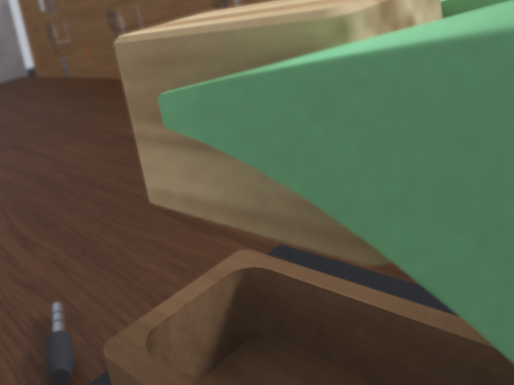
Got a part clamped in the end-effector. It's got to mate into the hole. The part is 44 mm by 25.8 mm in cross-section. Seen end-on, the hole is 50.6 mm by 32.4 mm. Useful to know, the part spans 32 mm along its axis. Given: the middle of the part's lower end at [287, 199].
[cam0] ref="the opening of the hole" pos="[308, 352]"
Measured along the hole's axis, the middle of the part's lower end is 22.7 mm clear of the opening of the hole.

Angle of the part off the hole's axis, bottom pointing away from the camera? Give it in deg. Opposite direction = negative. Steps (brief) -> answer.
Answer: If it were straight, the part would be seen about 66° from end-on
It's seen about 66° from end-on
Its rear end leans 66 - 66 = 0°
Answer: 0

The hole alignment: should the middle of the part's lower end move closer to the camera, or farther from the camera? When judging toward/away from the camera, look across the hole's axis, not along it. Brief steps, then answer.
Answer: Bottom at [287, 199], hole at [308, 352]
Gap along the axis ≈ 22.7 mm
Pushed straight in, it lands at [311, 324]
Its miss has a component of 28.8 px farther from the camera
Scale that way ≈ 4.17 px/mm
Offset = 28.8 / 4.17 = 6.9 mm
Answer: Closer

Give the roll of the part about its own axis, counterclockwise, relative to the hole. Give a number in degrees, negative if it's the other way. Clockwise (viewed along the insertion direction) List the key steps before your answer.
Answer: Across its bottom, its midline runs from [195, 180] to [426, 228]
Matched to the hole, that would run from [195, 180] to [426, 228]
So it's rolled about 0°
Answer: 0

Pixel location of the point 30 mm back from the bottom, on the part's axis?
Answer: [254, 20]

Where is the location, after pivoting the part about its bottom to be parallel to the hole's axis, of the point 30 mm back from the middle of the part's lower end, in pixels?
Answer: [254, 20]

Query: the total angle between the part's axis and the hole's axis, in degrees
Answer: 0°
